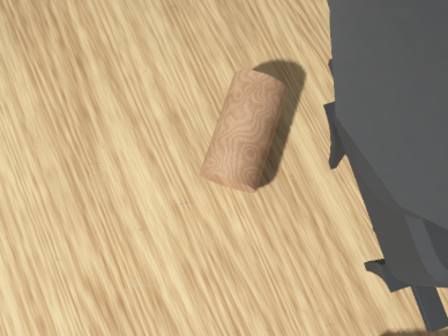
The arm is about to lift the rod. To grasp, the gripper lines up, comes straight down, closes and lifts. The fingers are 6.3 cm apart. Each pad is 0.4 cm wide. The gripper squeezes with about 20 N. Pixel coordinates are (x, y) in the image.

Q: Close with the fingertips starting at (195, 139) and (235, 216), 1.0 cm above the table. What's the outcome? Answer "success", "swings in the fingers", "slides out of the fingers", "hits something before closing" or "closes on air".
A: slides out of the fingers
